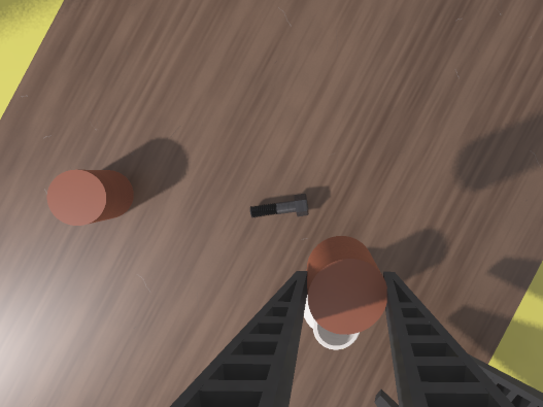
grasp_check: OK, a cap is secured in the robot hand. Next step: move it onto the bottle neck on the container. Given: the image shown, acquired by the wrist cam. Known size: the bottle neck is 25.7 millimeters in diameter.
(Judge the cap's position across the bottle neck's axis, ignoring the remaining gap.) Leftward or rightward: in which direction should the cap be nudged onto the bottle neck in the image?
Leftward
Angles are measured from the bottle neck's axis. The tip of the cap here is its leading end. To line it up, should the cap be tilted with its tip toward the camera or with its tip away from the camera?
Tilt it 7° with its tip away from the camera.
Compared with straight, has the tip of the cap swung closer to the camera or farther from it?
closer
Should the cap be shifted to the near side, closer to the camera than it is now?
No
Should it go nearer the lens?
No
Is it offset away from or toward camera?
Toward
